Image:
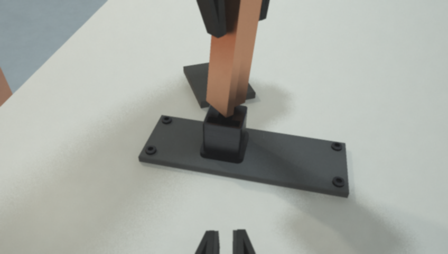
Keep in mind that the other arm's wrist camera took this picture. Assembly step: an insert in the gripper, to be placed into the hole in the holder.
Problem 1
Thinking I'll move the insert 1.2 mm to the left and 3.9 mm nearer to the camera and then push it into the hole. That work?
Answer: No. Swing the insert's back end 4.3° to the left, pivoting on its bottom. Turn it 39.7° anticlockwise, as seen from its back end. Then make that move, and slide it straight in.

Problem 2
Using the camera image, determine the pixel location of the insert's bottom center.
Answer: (228, 104)

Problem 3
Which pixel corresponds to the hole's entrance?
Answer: (225, 114)

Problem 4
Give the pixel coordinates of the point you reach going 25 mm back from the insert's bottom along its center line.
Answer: (233, 63)

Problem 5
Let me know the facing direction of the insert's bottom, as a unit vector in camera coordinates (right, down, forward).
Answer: [-0.09, 0.77, 0.63]

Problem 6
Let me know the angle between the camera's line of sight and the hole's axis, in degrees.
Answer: 51.4

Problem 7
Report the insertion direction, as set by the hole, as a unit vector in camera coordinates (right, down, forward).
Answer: [-0.02, 0.76, 0.65]

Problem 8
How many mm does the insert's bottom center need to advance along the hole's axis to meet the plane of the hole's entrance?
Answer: 3.5 mm

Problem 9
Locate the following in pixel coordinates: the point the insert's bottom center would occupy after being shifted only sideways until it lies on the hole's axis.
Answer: (226, 109)

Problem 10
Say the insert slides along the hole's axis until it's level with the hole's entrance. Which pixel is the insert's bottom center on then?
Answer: (228, 110)

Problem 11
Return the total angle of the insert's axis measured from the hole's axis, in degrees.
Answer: 4.5
